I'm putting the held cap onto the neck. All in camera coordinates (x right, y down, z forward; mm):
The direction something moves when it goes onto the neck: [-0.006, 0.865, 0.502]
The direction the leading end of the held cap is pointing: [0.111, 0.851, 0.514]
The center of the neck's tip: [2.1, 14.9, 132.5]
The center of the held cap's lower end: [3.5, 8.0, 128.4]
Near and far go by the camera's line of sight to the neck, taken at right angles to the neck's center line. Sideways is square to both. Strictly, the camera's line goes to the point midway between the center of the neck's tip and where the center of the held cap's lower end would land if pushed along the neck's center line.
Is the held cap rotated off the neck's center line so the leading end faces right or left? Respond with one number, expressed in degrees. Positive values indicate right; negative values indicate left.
7

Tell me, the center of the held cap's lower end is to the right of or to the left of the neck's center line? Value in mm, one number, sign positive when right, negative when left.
1

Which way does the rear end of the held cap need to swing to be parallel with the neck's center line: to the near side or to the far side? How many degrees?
Far side, 1°
